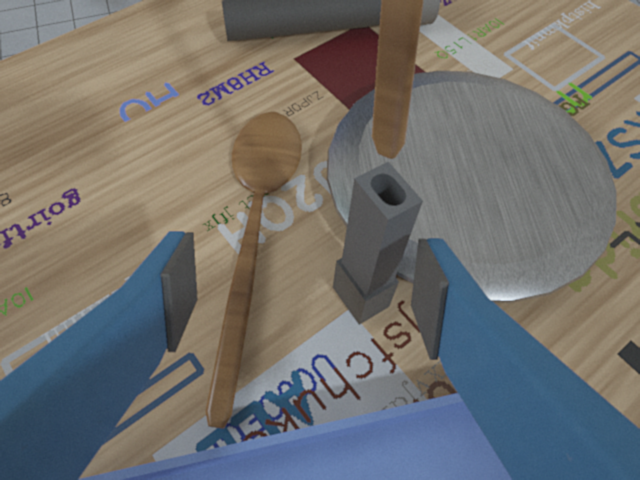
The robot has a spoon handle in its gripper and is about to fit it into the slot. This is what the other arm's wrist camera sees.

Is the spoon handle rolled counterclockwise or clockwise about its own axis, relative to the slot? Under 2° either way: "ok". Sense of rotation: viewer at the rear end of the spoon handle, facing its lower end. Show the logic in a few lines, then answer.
Across its lower end, its midline runs from [378, 150] to [395, 157]
Matched to the slot, that would run from [380, 148] to [393, 158]
So it's rolled about 20° counterclockwise
=> counterclockwise
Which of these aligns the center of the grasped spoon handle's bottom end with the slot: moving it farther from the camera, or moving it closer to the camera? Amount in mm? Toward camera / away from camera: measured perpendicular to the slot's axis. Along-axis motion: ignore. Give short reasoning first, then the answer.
Lower end at [386, 153], slot at [388, 189]
Gap along the axis ≈ 8.2 mm
Pushed straight in, it lands at [381, 175]
Its miss has a component of 12.3 px farther from the camera
Scale that way ≈ 3.29 px/mm
Offset = 12.3 / 3.29 = 3.7 mm
=> closer, 3.7 mm
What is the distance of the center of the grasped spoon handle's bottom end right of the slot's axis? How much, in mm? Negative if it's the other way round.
-2.3
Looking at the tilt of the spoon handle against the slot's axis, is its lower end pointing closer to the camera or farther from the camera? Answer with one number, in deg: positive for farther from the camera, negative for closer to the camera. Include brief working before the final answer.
Lower end at [386, 153]
30 mm back along its center line: [399, 24]
If it were straight, that would be at [411, 46]
The difference has a component of 24.5 px farther from the camera
At about 3.55 px/mm, that's 24.5 / 3.55 = 6.9 mm
Its rear end leans asin(6.9 / 30) = 13° that way, so its lower end points closer to the camera
=> -13
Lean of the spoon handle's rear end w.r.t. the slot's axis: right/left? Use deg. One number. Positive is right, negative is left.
-6
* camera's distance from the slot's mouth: 12.7 cm
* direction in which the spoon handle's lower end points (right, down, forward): [0.03, 0.71, 0.71]
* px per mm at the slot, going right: 4.2
